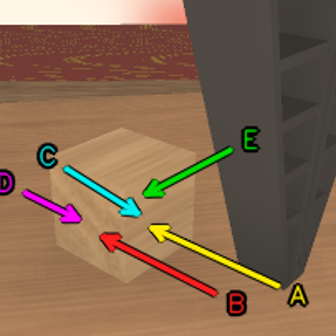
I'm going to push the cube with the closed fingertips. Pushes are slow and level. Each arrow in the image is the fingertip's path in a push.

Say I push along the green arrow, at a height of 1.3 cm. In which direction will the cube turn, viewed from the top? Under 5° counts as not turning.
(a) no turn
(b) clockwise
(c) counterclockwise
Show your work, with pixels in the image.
The push goes from (230, 150) to (146, 193).
In the image, it goes mostly left.
The center of mass is at (123, 200). Projected to the push's height, it's at (124, 205).
The push's line passes through the center of mass.
Pushing left, through the center of mass, slides it with almost no turn.
Answer: a
